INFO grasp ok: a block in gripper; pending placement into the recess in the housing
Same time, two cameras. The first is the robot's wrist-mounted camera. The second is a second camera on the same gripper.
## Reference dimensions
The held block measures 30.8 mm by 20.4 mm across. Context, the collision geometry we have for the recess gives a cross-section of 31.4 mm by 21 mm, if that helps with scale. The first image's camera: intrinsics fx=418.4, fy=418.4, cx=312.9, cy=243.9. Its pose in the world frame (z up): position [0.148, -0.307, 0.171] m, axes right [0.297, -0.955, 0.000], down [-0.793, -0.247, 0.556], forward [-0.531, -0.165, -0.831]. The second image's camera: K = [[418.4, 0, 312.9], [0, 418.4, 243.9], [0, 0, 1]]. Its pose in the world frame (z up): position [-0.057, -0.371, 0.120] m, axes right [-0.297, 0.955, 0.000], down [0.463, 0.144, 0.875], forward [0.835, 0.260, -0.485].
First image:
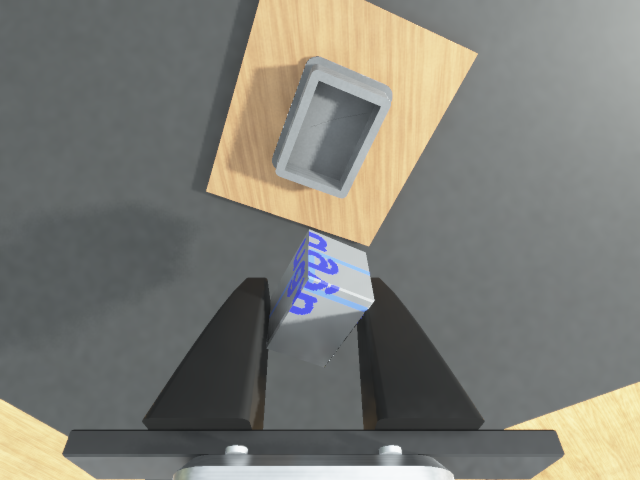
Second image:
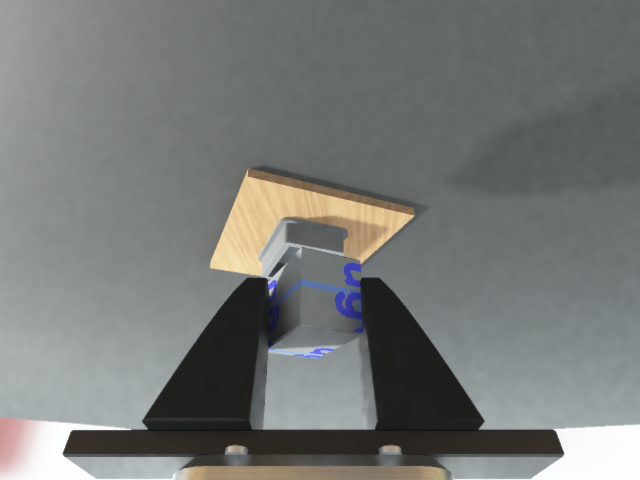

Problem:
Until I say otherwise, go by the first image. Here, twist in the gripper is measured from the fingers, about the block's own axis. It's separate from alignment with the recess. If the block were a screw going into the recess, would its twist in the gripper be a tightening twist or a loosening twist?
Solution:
It would be a tightening twist of 25.9 degrees.
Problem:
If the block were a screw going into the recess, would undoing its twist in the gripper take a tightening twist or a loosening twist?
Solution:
It would take a loosening twist of 25.9 degrees.
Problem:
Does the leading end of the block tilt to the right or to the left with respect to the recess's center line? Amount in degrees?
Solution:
0.0°
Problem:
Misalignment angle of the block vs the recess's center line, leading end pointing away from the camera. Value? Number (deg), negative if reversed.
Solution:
0.0
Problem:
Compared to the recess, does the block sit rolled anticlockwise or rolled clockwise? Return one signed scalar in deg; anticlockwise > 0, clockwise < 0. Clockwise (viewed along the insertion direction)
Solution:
-4.3
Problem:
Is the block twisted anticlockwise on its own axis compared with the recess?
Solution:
no
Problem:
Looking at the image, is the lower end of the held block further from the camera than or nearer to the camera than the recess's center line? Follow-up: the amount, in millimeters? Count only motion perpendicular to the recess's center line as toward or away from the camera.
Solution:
further, 39 mm
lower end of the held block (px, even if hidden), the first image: [316, 274]
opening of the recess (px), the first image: [330, 139]
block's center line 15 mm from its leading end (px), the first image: [316, 304]
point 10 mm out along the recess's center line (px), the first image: [331, 151]
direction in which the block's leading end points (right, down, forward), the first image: [0.00, -0.56, 0.83]
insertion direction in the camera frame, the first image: [0.00, -0.56, 0.83]
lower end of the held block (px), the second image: [310, 272]
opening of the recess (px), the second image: [300, 266]
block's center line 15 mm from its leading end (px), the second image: [309, 315]
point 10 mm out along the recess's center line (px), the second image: [300, 287]
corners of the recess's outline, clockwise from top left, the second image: [289, 246], [337, 255], [309, 283], [267, 276]
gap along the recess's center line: 21 mm
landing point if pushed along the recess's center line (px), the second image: [310, 218]
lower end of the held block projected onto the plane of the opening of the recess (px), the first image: [316, 240]
